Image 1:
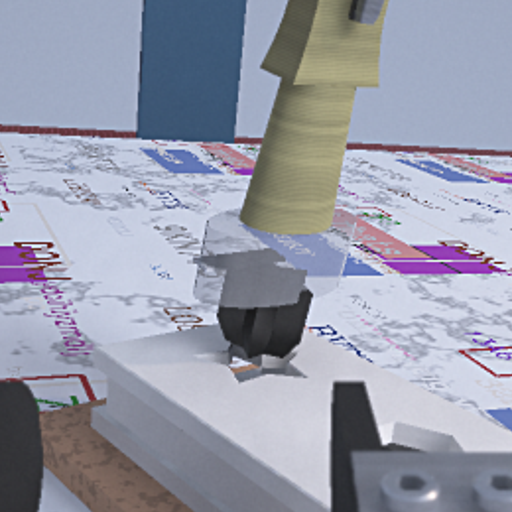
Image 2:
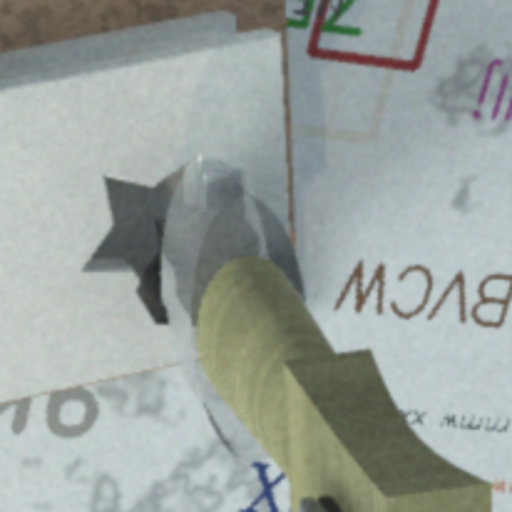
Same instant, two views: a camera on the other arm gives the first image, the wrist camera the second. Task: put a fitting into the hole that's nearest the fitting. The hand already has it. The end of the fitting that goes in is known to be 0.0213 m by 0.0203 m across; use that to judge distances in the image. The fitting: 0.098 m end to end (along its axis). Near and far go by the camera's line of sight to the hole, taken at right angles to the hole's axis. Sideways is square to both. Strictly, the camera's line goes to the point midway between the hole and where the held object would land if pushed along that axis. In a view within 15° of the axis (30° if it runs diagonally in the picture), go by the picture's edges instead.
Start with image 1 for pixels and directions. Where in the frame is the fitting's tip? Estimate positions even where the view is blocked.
[256, 345]

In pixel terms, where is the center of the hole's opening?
[255, 359]

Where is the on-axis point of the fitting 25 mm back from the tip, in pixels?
[278, 253]

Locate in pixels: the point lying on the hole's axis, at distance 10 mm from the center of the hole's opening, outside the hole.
[259, 321]

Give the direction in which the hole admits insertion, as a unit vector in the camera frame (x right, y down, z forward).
[-0.11, 0.93, 0.34]

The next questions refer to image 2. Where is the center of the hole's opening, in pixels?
[156, 230]

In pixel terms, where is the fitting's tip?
[187, 249]

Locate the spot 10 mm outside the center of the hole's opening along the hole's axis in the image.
[182, 250]

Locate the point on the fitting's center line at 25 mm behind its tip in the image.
[232, 309]

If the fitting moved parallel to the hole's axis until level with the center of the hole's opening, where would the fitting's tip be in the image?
[184, 246]

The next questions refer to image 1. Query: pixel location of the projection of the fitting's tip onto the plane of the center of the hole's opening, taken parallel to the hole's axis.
[256, 350]

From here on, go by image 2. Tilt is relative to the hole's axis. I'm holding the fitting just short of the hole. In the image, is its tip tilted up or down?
Up

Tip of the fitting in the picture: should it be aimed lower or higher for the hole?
lower

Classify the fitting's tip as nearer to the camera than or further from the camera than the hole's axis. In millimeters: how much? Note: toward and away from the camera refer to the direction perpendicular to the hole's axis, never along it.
6.1 mm further

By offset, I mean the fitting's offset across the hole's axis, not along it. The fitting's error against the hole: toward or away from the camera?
Away

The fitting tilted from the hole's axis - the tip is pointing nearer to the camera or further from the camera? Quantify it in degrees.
6 degrees further

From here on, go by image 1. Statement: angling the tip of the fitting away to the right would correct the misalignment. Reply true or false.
true

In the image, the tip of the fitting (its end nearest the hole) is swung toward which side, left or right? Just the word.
left
